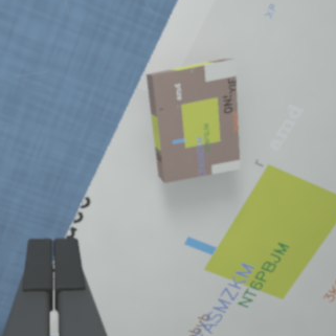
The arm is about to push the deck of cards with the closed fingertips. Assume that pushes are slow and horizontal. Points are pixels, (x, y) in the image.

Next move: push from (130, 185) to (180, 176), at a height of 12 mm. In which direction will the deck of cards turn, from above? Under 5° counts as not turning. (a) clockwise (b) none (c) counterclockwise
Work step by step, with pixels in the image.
In the image, it goes mostly right.
The center of mass is at (193, 122).
The push's line passes below the center of mass.
Pushing right, below the center of mass, turns it counterclockwise.
Answer: c
